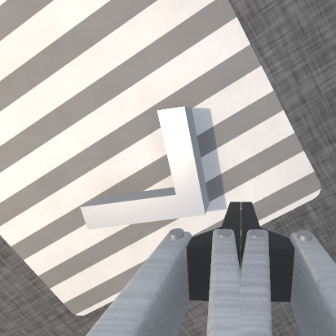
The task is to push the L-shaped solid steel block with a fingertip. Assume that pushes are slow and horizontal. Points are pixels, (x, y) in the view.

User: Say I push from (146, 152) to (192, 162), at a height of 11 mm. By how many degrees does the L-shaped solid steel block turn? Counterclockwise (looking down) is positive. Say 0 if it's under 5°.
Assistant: -18

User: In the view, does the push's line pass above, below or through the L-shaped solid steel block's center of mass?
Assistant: Above it
